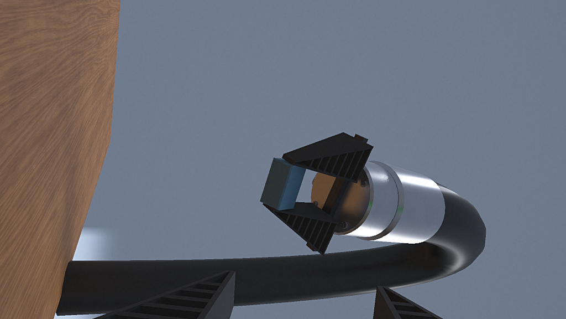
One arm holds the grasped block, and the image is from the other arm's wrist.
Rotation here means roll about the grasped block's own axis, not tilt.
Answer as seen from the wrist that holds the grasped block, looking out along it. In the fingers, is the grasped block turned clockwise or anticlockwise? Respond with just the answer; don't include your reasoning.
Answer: clockwise

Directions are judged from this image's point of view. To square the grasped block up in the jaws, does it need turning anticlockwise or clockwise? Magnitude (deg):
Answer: 5° clockwise
